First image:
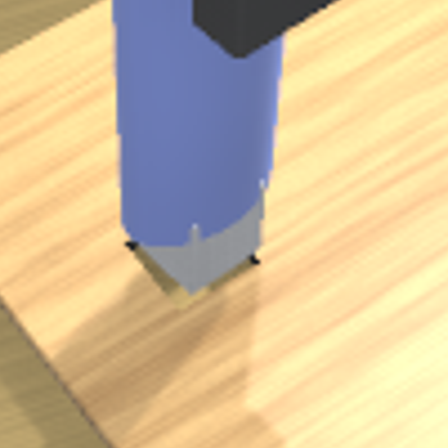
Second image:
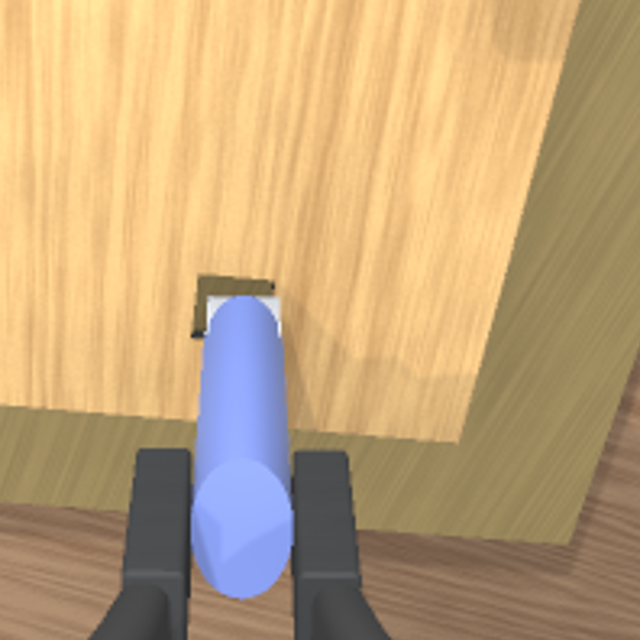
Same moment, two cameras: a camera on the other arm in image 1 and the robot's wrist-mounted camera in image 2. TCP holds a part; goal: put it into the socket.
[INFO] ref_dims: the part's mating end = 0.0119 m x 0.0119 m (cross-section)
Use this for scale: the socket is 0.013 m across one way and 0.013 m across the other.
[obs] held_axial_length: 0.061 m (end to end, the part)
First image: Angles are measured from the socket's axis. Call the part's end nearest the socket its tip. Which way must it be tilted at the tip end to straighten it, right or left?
right
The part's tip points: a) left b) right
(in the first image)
a
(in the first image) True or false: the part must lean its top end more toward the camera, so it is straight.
True
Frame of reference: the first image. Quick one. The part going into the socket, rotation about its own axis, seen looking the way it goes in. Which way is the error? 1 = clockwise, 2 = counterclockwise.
2
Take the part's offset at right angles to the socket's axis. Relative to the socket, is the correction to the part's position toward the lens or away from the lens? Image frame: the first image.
Away from the lens
